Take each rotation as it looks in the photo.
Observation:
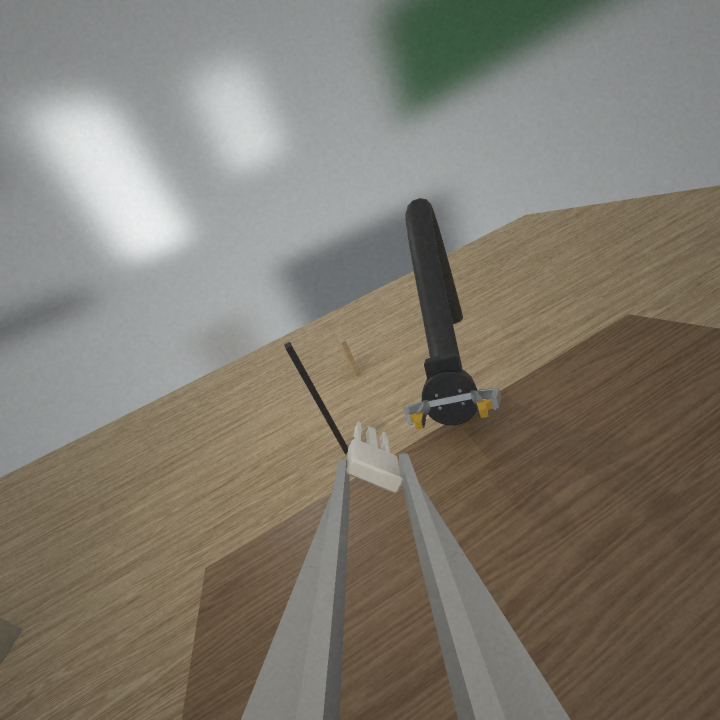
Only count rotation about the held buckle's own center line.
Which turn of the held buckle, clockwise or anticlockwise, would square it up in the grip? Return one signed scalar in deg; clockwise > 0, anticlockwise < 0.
-29

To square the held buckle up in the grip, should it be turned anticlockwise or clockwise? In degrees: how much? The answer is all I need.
Anticlockwise, 29°
